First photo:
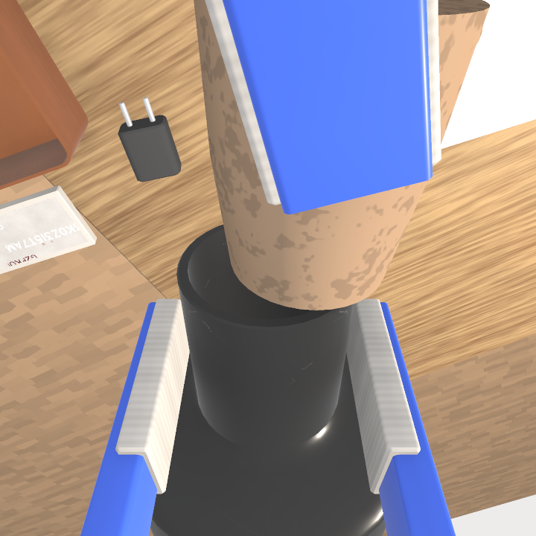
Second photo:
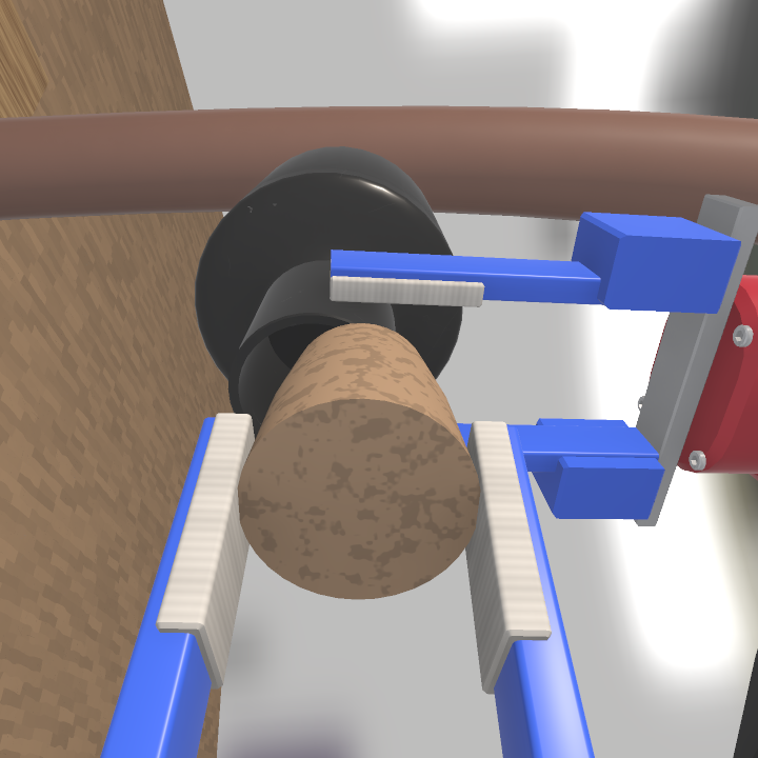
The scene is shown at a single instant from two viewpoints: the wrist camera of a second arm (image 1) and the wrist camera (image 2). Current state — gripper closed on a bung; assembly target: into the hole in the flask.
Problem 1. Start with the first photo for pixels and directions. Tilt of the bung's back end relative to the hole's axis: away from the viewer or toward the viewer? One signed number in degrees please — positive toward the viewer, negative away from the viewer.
0.3
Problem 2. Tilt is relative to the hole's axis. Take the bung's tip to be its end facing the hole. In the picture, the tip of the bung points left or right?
left
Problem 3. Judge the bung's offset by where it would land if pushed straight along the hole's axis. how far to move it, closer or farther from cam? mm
farther, 9.6 mm
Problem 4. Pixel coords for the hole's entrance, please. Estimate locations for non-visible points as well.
x=267, y=262
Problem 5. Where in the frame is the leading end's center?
x=307, y=256
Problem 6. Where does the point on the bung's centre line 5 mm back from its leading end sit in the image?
x=309, y=233
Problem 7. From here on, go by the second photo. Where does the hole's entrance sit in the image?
x=314, y=394
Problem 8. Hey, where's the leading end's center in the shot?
x=360, y=387
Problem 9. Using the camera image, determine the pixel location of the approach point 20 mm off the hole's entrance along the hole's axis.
x=306, y=443
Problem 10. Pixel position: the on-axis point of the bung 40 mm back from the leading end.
x=359, y=506
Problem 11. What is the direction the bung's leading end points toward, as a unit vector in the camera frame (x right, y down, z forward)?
[-0.02, -0.42, 0.91]
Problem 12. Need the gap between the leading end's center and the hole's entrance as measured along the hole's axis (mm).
9.0 mm
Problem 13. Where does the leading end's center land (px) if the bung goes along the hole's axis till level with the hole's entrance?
x=361, y=368
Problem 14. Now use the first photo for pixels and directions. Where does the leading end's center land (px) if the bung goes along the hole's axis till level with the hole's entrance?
x=304, y=293
